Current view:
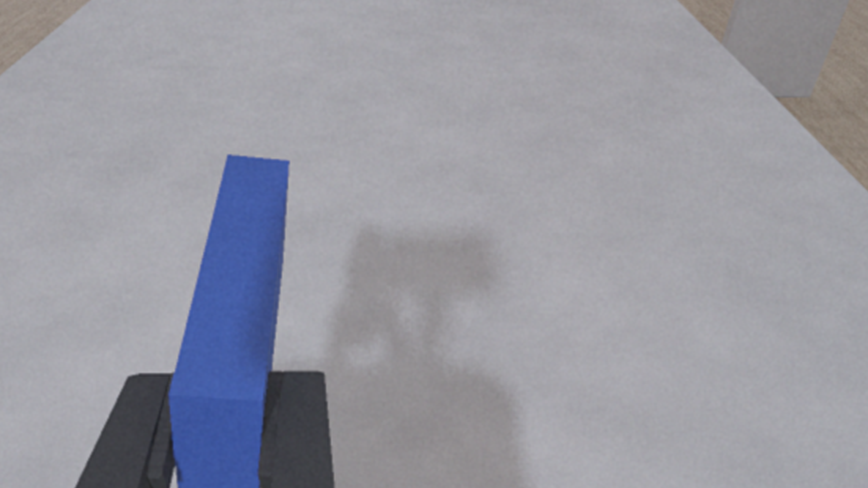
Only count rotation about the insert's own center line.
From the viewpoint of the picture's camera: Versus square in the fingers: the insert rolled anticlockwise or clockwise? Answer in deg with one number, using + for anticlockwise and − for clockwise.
-8
